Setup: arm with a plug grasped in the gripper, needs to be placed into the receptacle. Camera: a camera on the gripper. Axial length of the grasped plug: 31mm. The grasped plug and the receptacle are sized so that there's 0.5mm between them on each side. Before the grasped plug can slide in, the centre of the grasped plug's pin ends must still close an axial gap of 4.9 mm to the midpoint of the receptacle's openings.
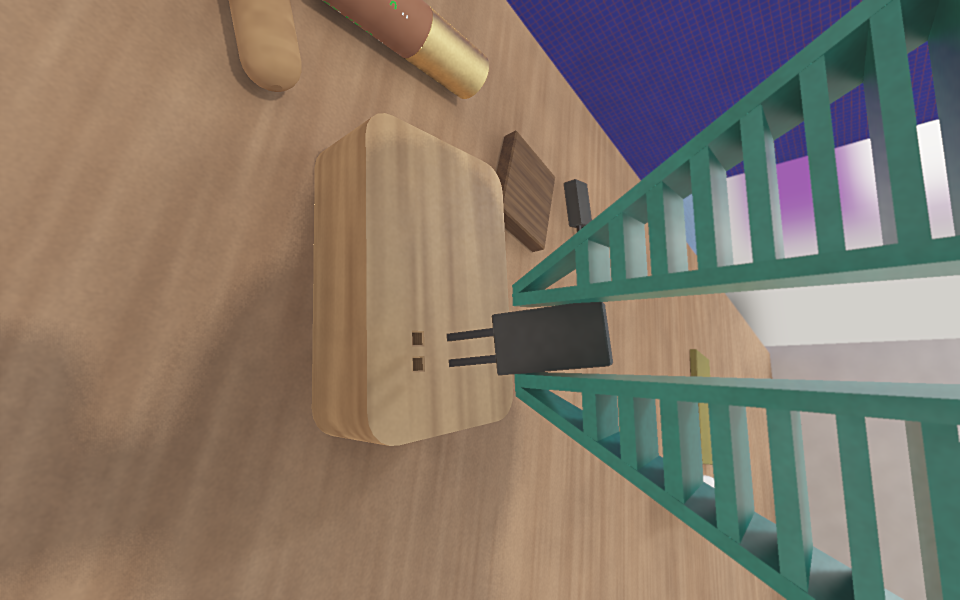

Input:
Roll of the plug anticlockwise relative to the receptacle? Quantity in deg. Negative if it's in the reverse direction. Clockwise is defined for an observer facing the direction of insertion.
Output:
+1
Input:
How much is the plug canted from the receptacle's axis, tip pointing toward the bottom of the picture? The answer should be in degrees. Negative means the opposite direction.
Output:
+2
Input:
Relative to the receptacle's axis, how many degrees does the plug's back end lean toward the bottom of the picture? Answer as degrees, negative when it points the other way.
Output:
-2
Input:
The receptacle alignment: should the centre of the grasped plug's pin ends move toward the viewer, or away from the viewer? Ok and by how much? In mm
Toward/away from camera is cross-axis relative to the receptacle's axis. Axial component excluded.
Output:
Toward, 4 mm
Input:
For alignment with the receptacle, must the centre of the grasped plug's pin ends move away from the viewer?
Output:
No
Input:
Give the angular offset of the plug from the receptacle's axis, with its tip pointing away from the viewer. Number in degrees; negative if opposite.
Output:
-19
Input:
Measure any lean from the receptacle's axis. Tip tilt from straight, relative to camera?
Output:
19° toward the camera.
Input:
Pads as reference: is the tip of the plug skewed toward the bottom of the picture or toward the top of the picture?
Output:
Down
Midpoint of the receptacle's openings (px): [418, 351]
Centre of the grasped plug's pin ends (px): [449, 350]
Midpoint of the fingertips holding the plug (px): [522, 339]
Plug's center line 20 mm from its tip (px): [547, 339]
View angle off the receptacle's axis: 40 degrees
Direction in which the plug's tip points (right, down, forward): [-0.93, 0.14, 0.35]
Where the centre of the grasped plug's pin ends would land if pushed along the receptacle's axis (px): [432, 351]
